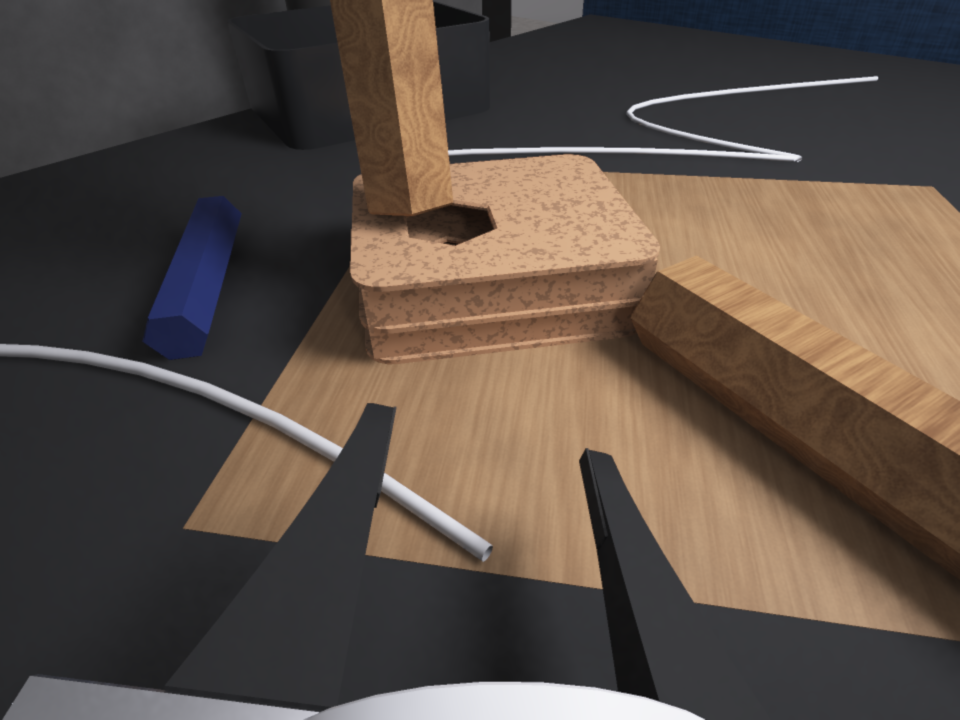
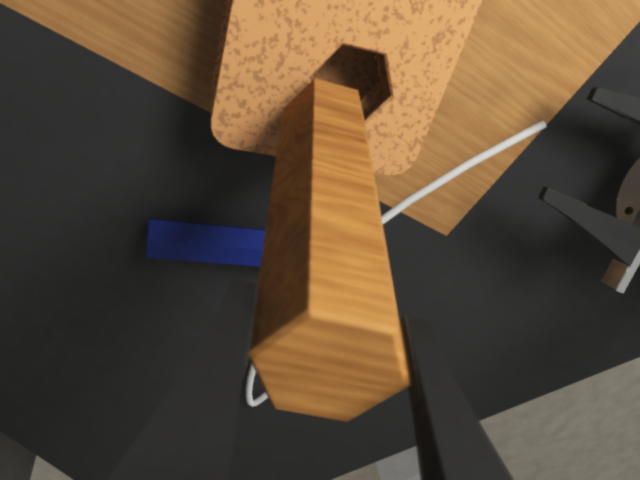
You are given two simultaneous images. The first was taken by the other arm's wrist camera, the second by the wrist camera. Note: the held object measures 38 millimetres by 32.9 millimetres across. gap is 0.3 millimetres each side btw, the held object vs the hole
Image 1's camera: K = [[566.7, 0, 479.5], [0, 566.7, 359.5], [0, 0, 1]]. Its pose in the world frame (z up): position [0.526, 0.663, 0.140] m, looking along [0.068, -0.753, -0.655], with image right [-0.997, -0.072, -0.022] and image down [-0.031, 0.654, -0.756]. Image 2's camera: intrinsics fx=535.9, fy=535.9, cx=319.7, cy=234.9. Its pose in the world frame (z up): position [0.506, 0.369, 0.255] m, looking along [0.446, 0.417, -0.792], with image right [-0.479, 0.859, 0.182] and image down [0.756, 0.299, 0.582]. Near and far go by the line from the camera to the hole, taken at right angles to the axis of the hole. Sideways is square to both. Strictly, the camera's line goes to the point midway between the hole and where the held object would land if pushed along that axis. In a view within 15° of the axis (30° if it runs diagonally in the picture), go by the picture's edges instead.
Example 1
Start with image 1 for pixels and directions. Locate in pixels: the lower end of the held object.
(410, 203)
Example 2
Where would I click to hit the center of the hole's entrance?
(449, 220)
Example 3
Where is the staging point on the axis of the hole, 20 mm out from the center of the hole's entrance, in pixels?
(446, 171)
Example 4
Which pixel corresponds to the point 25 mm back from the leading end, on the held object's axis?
(401, 137)
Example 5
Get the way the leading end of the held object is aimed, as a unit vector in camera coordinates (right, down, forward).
[0.08, 0.86, 0.51]
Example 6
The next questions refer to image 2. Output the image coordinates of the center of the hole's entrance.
(351, 88)
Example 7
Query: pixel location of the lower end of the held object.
(325, 118)
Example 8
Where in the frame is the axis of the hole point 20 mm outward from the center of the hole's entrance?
(363, 105)
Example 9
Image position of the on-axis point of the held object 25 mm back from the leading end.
(325, 143)
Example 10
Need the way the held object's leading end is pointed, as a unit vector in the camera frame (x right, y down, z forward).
[0.00, -0.57, 0.82]
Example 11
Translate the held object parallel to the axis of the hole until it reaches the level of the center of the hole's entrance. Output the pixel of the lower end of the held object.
(323, 114)
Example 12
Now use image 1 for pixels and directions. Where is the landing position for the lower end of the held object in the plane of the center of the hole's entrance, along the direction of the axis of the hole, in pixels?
(411, 213)
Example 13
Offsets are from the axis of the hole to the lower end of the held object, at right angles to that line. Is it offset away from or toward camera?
Away
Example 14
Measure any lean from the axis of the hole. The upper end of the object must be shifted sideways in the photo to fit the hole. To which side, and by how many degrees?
Right, 2°
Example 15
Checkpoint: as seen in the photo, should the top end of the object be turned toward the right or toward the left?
right
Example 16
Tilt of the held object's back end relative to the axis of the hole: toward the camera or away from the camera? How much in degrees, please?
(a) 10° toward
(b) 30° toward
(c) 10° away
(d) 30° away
c
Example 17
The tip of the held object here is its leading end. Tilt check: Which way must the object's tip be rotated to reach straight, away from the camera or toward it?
The tip must be rotated 10° away from the camera.
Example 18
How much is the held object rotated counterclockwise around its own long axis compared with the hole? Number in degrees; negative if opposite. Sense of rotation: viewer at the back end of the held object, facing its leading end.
0
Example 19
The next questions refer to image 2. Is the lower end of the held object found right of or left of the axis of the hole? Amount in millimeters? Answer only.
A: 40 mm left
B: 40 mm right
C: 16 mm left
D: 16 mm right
C
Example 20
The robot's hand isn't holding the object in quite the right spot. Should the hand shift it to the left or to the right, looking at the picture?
It should shift it to the right.
